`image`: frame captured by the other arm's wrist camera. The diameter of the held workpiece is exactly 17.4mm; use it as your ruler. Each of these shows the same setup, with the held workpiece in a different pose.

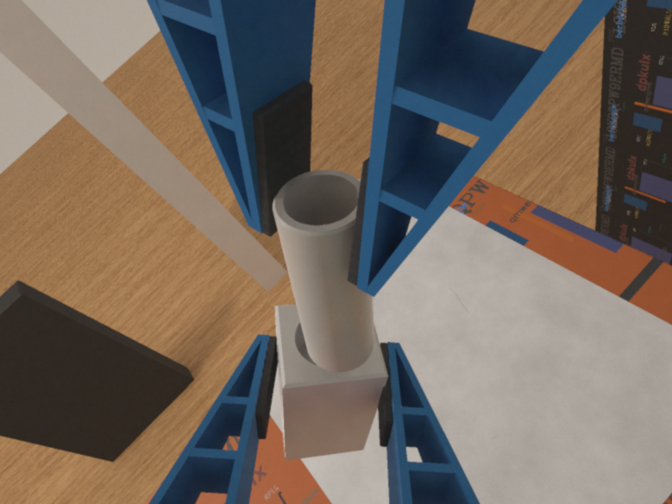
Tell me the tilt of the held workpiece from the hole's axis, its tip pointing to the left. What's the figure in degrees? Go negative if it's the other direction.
-8

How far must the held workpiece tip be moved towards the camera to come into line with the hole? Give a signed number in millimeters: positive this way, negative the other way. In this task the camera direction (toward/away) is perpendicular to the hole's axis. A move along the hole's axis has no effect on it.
-7

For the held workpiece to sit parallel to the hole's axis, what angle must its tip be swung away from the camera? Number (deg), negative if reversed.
-2

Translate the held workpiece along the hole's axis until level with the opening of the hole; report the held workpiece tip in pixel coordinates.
(337,360)

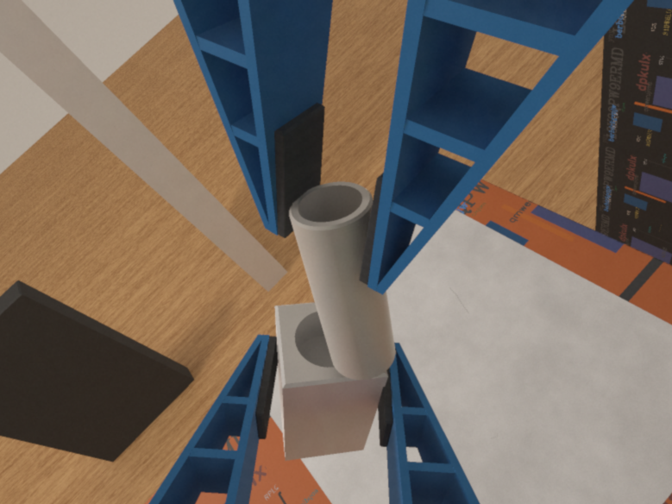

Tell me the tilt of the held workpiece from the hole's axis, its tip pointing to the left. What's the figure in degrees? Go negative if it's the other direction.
-15

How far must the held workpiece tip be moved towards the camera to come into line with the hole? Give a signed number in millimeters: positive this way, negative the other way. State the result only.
-4

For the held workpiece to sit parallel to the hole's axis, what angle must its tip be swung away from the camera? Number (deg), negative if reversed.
+7

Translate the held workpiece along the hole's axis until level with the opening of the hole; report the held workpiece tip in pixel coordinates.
(361,357)

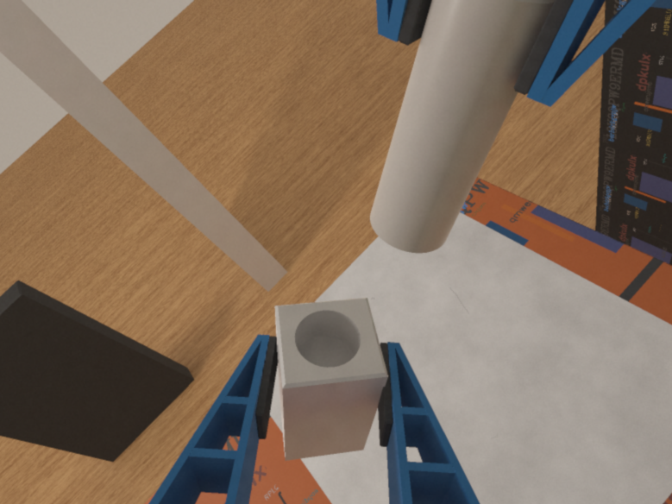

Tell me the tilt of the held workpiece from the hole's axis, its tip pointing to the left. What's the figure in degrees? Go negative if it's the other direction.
+5

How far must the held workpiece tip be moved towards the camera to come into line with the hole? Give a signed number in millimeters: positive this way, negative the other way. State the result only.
+6

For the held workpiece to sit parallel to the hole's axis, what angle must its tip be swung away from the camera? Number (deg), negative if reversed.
+1

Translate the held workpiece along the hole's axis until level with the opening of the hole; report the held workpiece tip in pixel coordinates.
(380,329)

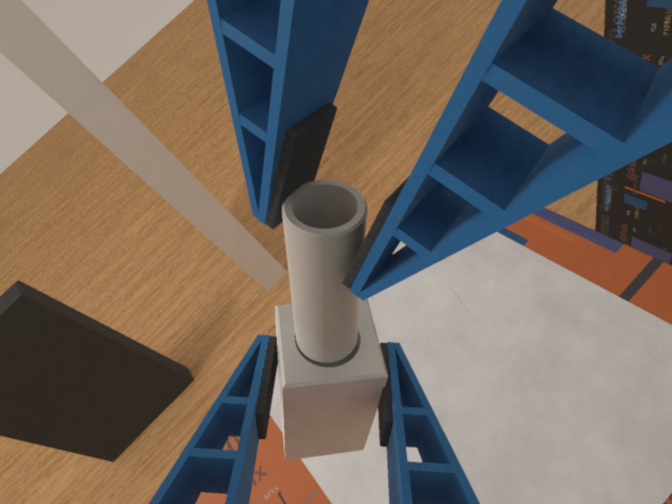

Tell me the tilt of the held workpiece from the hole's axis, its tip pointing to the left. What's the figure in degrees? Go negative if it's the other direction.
-4

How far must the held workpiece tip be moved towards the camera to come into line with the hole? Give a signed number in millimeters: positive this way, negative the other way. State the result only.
0

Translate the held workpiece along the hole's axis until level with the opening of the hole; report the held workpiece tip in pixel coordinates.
(326,336)

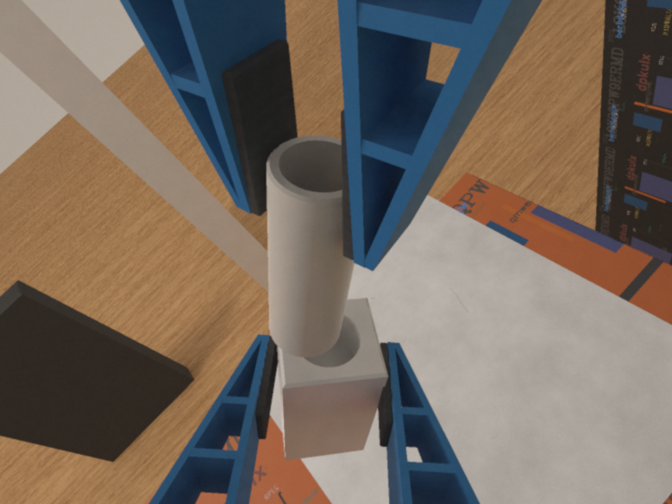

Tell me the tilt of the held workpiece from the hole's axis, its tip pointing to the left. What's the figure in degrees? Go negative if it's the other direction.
+2

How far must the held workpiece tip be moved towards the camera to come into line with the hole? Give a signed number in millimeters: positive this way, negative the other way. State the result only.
-8

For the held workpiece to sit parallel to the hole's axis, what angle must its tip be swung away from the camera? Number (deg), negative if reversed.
-1

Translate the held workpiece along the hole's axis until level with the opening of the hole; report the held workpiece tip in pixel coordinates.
(303,360)

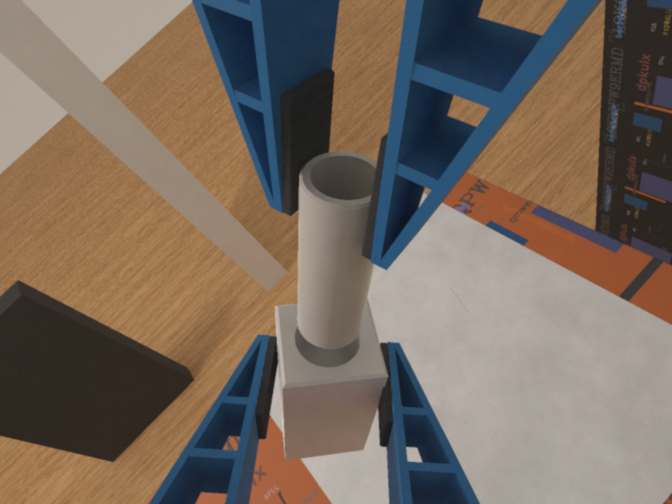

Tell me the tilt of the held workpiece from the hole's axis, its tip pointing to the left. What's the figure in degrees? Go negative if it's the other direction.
0

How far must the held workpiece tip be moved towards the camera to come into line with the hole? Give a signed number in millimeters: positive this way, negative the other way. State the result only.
0

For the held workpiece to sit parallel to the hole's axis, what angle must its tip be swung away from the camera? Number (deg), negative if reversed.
0

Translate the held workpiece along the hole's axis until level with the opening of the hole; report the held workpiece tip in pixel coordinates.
(327,337)

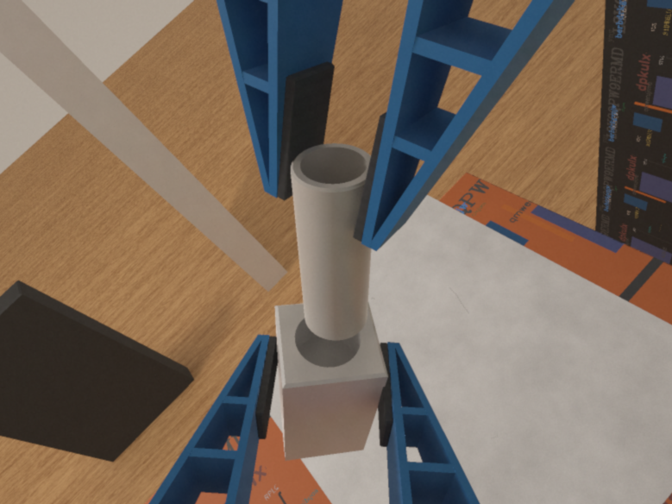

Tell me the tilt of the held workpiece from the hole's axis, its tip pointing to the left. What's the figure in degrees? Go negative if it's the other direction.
-5

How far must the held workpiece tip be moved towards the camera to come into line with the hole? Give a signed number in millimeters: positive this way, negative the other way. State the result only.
+3

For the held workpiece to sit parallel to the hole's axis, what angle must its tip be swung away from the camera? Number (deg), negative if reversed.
+3

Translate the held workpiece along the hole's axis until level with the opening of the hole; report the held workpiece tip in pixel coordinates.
(334,327)

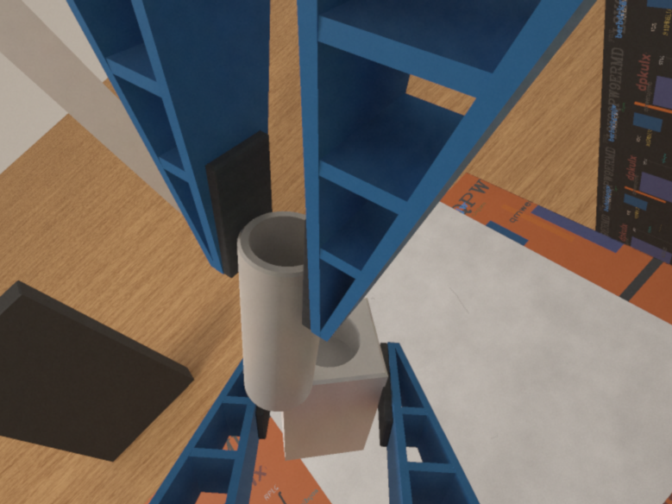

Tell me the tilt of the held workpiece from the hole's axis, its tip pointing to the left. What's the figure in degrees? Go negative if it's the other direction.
+3

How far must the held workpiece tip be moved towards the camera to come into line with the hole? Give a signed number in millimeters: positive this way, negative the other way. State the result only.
-15

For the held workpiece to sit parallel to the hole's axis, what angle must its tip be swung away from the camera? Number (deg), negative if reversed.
+4

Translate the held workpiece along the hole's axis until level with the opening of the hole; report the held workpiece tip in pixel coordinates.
(279,385)
